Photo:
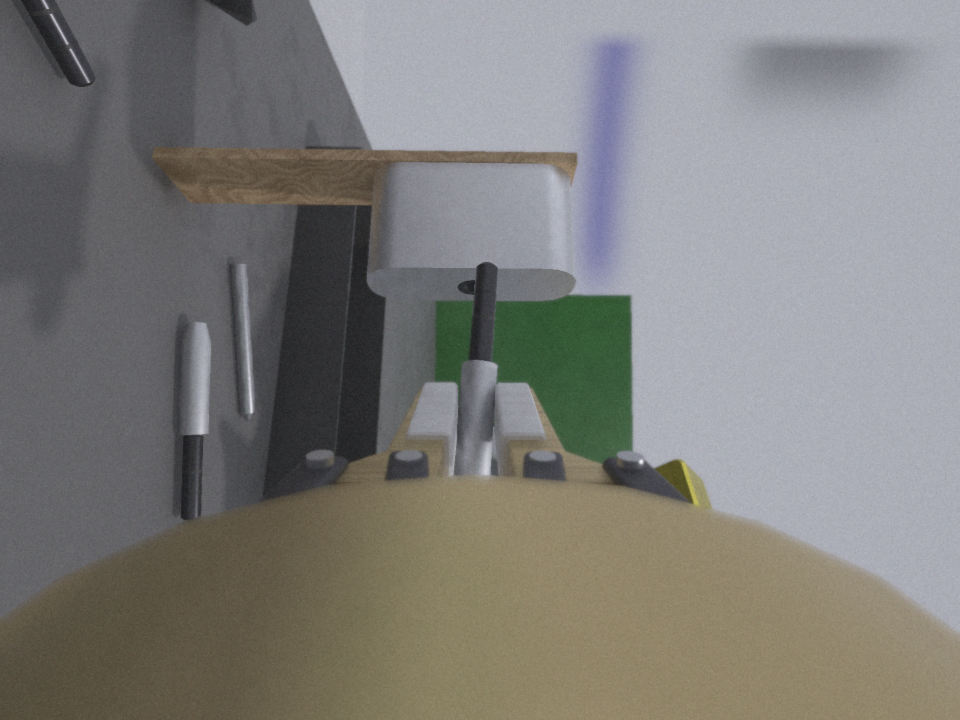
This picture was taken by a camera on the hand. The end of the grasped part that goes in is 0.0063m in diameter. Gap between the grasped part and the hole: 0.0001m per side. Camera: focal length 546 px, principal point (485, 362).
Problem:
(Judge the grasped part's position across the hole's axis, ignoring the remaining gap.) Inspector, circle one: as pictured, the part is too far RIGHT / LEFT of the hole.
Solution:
Right
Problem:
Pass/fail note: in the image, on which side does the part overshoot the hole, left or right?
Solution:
Right
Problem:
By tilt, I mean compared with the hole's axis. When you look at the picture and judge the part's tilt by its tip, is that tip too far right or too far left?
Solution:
The tip is too far right.
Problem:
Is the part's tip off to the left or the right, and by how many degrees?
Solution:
The right, 4°
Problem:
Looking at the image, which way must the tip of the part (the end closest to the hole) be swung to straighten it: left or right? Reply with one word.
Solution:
left
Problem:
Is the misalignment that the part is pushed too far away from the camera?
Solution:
No
